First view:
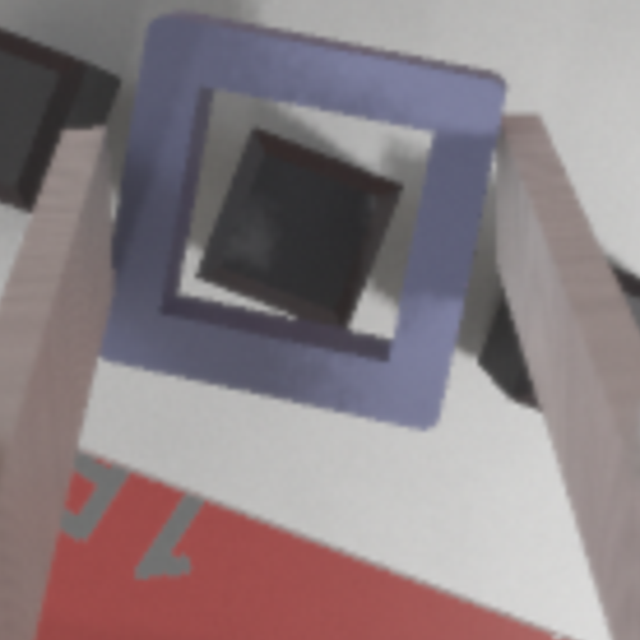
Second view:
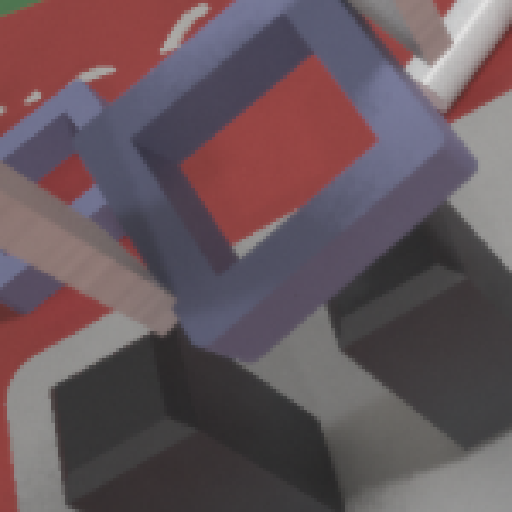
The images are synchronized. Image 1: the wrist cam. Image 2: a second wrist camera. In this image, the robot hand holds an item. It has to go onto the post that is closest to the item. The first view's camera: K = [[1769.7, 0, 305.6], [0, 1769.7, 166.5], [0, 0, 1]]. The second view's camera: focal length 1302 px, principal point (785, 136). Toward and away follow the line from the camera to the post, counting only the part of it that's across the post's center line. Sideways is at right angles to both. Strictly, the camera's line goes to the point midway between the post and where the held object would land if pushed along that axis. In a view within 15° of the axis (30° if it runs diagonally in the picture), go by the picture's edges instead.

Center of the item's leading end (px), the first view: (306, 208)
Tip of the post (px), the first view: (299, 232)
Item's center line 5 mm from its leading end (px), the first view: (298, 218)
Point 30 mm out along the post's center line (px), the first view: (298, 246)
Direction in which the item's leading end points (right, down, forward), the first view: [0.14, -0.15, 0.98]
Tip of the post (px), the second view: (375, 252)
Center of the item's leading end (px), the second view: (295, 166)
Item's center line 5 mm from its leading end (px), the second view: (267, 149)
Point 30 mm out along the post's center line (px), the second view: (215, 98)
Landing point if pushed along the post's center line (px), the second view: (367, 235)
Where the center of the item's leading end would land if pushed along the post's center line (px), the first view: (306, 204)
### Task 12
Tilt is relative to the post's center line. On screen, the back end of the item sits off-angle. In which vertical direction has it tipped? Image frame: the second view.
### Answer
Down
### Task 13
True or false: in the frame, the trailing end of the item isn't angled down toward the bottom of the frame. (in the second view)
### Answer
False
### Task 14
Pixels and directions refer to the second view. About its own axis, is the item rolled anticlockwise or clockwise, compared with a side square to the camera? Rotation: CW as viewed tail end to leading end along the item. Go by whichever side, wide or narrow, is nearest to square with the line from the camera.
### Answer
Clockwise
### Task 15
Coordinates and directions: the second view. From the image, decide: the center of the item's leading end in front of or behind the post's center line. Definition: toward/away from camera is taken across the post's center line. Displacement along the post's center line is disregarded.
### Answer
Behind
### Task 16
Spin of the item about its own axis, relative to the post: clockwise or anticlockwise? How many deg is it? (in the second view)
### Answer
Anticlockwise, 10 degrees
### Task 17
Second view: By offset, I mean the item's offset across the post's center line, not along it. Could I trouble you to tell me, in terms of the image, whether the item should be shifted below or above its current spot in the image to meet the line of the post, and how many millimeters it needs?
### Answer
Below, 0.6 mm
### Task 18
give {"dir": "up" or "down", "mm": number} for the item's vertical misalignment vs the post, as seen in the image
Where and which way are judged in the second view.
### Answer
{"dir": "up", "mm": 0.6}
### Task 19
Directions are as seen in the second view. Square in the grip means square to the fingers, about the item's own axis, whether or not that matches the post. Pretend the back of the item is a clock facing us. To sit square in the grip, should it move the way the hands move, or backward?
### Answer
It should move backward, 12°.
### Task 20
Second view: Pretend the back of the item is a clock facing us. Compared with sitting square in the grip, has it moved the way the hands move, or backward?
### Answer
It has moved the way the hands move, 12°.
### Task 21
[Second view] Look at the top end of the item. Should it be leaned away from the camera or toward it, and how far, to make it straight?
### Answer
Away from the camera, 9 degrees
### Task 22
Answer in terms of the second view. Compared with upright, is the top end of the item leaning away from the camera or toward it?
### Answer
toward
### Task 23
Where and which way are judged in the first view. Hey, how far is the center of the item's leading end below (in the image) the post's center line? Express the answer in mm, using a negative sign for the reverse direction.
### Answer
-2.6
